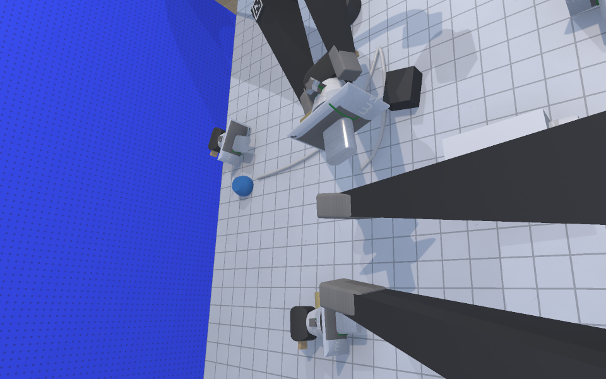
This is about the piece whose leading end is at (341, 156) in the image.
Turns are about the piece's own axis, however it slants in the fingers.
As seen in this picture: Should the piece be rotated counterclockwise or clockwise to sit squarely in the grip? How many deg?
Counterclockwise, 14°

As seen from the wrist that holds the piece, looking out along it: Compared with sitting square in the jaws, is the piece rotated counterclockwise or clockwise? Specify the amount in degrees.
Counterclockwise, 14°

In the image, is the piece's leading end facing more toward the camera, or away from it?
Toward

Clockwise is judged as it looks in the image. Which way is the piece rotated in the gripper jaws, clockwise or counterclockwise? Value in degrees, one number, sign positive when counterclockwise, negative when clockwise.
-14

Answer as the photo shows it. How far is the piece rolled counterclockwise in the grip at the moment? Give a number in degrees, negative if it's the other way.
-14
